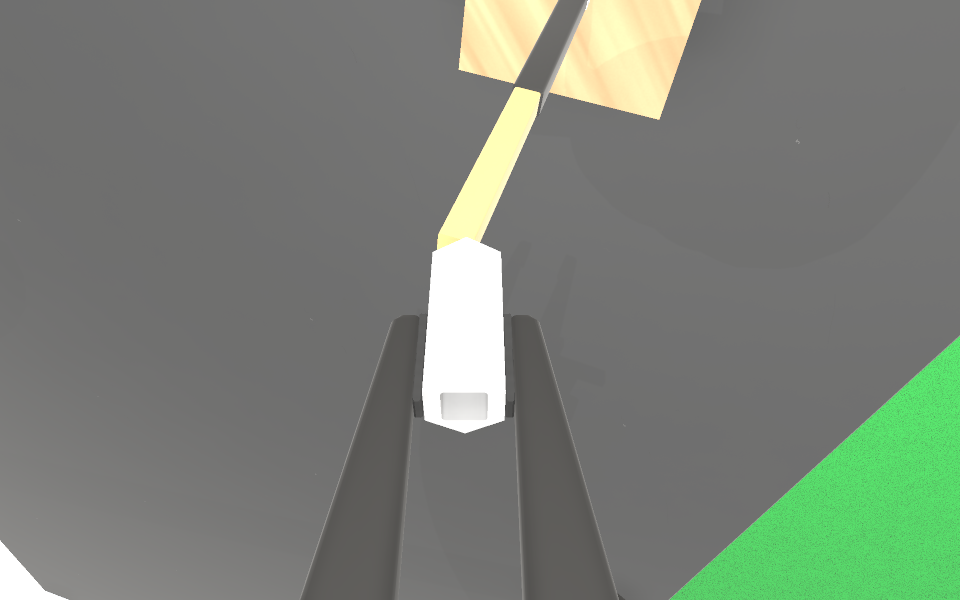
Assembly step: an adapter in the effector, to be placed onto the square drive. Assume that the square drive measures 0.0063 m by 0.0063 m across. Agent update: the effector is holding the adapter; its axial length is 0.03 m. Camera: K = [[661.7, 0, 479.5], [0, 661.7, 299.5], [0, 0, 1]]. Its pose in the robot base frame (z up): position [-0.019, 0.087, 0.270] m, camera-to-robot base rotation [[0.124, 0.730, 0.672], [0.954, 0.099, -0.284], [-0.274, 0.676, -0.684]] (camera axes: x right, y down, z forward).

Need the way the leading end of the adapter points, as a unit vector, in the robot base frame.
[-0.04, -0.27, -0.96]
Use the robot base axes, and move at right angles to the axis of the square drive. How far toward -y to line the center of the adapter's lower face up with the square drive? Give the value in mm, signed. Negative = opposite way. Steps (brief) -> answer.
Move to the right ≈ -3.2 mm, along [0.46, 0.89, 0.00]
Move away from the viewer ≈ 0.9 mm, along [0.89, -0.46, 0.00]
y: -3.2 × 0.89 + 0.9 × -0.46 = -3.3 mm
Answer: 3.3
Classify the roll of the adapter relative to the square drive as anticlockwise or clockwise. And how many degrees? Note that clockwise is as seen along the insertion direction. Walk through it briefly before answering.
Across its leading end, its midline runs from (433,265) to (500,265)
Matched to the square drive, that would run from (433,262) to (500,268)
So it's rolled about 7° anticlockwise
Answer: 7° anticlockwise
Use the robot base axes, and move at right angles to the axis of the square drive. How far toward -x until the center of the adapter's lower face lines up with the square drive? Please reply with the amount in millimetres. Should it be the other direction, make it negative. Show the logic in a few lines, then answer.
Move to the right ≈ -3.2 mm, along [0.46, 0.89, 0.00]
Move away from the viewer ≈ 0.9 mm, along [0.89, -0.46, 0.00]
x: -3.2 × 0.46 + 0.9 × 0.89 = -0.7 mm
Answer: 0.7
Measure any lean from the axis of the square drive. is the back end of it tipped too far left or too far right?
right
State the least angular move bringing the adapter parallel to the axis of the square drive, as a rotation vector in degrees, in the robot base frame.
[16, -3, 0]
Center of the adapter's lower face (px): (467,265)
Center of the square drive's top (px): (453,250)
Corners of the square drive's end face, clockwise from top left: (438,232), (472,242), (468,268), (435,259)
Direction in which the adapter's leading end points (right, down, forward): [0.00, -0.71, 0.71]
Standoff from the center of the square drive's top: 2.9 mm
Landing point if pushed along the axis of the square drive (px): (471,255)
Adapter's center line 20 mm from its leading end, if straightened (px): (430,348)
